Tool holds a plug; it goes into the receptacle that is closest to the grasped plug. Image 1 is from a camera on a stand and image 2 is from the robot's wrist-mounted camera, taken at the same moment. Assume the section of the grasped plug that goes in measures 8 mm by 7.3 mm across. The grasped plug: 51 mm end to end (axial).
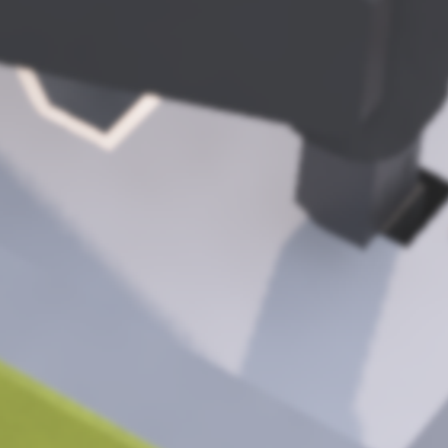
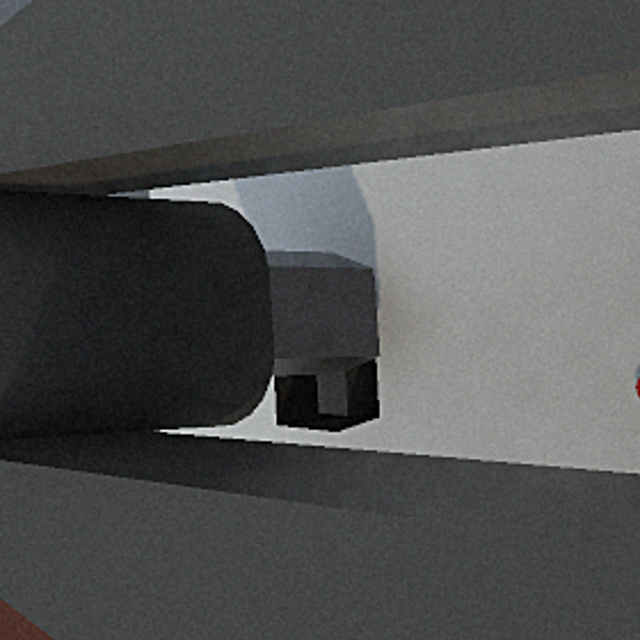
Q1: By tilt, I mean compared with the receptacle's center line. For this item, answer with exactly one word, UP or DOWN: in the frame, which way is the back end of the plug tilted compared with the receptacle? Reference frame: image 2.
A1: UP
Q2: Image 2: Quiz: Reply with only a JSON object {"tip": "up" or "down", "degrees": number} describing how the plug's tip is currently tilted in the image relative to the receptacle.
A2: {"tip": "down", "degrees": 2}
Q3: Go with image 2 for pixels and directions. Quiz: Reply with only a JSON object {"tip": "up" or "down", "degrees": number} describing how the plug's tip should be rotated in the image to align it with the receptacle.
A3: {"tip": "up", "degrees": 2}
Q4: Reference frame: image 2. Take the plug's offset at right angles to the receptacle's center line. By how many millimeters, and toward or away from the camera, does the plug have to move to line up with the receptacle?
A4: 2.2 mm away from the camera.
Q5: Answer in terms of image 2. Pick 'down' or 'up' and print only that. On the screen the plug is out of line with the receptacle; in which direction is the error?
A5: up
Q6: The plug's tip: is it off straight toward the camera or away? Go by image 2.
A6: Toward, by 2°.
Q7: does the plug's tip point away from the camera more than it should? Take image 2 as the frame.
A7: no
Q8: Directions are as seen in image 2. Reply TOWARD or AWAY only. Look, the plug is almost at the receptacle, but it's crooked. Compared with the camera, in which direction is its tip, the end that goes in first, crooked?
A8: TOWARD
